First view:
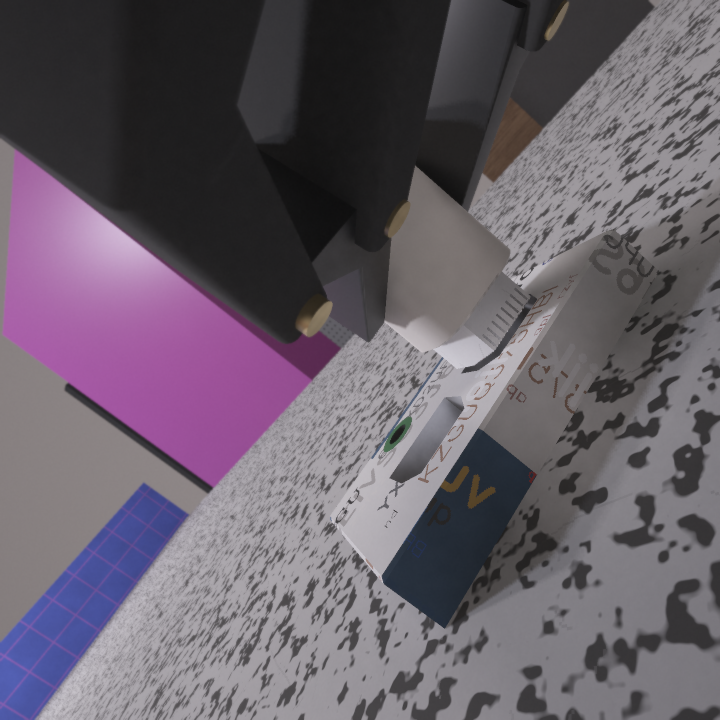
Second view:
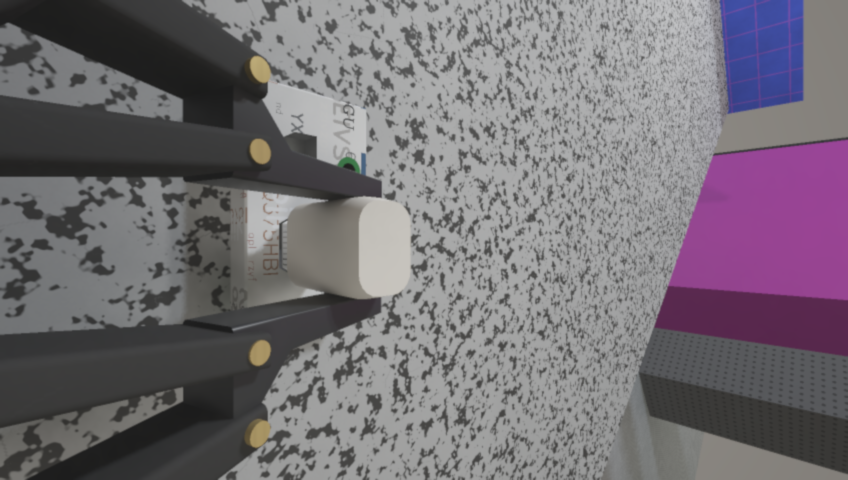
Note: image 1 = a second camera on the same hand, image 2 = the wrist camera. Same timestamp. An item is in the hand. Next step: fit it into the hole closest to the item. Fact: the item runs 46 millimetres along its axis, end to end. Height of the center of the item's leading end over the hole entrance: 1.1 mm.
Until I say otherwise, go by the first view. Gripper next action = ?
It's lined up and straight, so push it straight in.
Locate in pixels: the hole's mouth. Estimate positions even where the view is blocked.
(501, 332)
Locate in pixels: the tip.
(496, 329)
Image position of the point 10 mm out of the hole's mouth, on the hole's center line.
(466, 302)
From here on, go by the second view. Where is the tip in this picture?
(300, 245)
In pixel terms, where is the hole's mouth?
(298, 245)
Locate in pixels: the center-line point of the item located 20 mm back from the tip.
(332, 246)
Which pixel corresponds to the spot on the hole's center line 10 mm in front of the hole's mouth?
(313, 245)
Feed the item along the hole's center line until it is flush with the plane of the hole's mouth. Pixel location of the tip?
(299, 245)
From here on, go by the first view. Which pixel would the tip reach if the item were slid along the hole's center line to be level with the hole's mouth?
(500, 332)
